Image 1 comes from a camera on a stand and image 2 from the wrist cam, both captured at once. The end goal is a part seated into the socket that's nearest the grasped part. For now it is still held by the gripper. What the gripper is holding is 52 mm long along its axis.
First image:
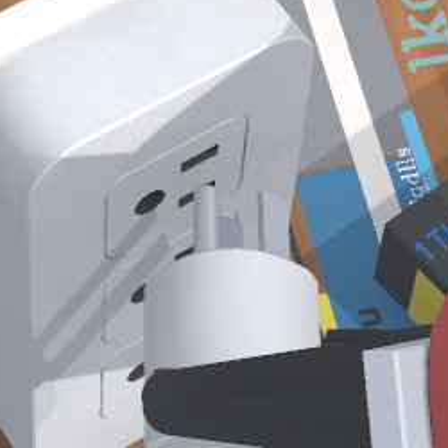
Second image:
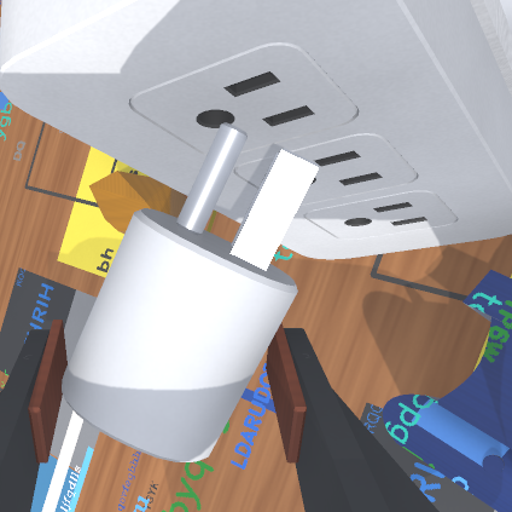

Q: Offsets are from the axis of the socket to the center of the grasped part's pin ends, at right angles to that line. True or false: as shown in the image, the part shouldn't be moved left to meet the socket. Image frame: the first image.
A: False

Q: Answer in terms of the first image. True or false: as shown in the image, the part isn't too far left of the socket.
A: True

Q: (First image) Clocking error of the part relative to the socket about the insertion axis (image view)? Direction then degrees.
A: CW 36.5 deg

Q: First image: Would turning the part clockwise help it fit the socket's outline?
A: No.

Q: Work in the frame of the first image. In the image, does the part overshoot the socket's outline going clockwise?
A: Yes.

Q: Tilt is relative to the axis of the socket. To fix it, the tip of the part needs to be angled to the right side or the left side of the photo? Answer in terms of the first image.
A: It needs to be angled to the left side.

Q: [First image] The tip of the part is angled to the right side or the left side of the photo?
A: It is angled to the right side.

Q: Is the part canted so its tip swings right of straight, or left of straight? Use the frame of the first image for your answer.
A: Right
